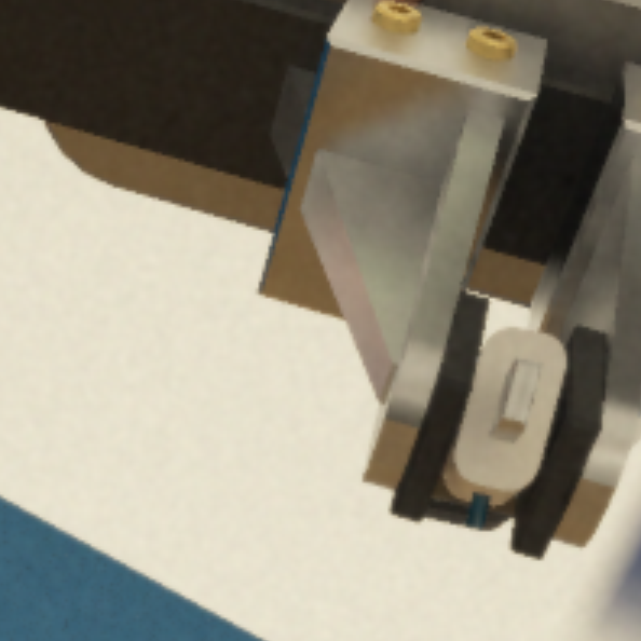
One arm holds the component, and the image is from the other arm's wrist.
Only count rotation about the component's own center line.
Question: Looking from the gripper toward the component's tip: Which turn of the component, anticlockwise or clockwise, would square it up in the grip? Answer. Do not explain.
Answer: Anticlockwise
